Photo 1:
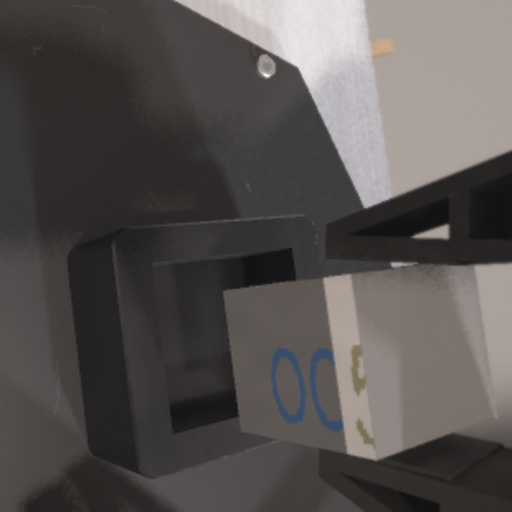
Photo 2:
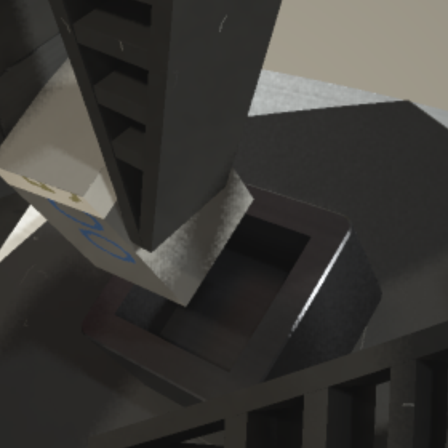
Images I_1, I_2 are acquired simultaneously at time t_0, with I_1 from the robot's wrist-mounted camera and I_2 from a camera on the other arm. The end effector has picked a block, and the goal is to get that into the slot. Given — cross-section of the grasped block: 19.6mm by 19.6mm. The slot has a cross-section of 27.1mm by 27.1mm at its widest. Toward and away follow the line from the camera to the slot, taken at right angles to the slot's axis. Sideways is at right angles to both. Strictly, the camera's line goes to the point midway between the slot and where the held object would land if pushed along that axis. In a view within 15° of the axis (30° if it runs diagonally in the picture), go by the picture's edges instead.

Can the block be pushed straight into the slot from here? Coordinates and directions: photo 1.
Yes. It's lined up and straight, so guide it straight in.

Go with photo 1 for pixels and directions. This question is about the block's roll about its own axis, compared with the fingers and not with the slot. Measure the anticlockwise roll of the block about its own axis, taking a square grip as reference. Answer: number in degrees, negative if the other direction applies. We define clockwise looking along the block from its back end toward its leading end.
6

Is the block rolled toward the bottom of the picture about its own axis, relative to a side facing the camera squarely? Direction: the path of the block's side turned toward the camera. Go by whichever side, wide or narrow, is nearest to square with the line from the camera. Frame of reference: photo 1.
Yes
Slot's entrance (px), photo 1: (237,333)
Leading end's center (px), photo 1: (289,348)
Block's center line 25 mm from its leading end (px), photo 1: (406,349)
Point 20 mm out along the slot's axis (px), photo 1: (304,332)
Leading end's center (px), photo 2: (172,233)
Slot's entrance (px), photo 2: (209,276)
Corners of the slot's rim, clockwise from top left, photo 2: (191,195), (311,236), (229,372), (114,314)
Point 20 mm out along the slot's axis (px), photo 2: (158,214)
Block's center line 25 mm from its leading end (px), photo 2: (89,136)
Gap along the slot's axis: 17 mm
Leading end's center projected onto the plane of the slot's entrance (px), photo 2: (215,286)
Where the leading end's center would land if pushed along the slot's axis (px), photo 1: (232,347)
